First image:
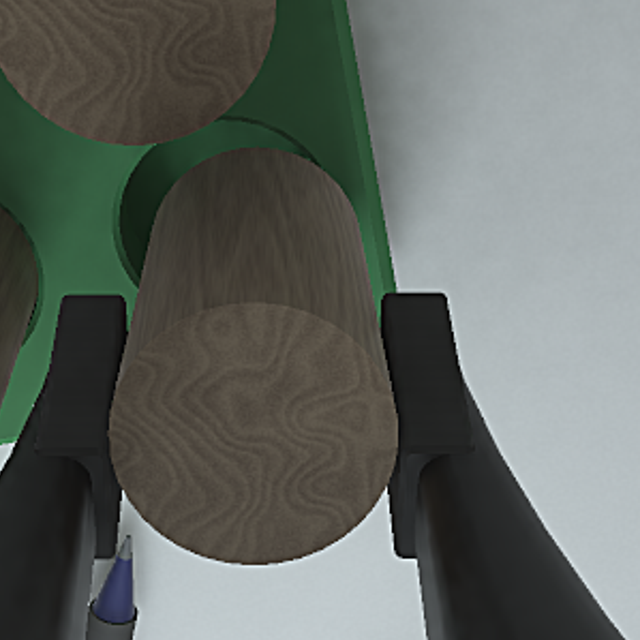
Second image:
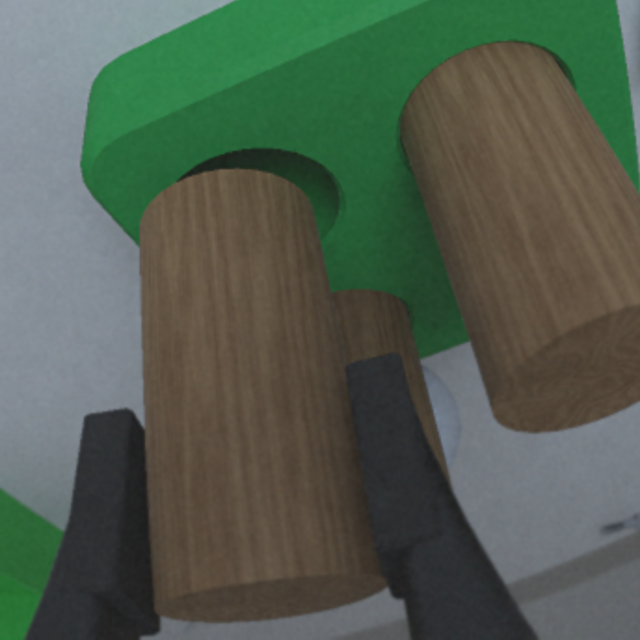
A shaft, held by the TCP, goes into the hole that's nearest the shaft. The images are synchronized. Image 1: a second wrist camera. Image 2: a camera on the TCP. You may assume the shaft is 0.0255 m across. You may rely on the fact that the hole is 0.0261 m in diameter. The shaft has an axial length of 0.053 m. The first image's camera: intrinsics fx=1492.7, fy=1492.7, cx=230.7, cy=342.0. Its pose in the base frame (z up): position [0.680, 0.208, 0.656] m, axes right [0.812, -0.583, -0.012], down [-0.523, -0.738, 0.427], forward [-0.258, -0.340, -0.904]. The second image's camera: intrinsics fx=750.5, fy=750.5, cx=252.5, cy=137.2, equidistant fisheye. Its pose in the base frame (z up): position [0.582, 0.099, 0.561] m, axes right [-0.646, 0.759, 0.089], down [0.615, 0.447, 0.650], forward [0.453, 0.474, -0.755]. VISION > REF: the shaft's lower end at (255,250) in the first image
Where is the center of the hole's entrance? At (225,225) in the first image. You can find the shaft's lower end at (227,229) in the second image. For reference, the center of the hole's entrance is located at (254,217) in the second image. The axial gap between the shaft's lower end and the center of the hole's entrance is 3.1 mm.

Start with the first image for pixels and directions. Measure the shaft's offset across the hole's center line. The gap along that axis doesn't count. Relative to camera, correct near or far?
Near
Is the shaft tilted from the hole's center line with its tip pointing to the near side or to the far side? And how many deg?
4° to the far side
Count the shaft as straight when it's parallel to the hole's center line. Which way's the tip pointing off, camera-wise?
Away from the camera.
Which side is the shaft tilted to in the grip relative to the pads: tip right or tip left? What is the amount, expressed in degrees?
0°
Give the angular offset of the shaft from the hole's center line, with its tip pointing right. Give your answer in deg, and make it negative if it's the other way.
0
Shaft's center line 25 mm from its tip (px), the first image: (254,324)
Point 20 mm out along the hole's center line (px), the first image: (222,290)
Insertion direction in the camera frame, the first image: [0.01, -0.43, 0.90]
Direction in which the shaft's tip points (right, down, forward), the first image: [0.02, -0.37, 0.93]
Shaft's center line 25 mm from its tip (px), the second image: (245,383)
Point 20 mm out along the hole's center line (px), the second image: (267,327)
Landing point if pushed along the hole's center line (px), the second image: (226,214)
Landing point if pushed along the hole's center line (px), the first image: (255,240)
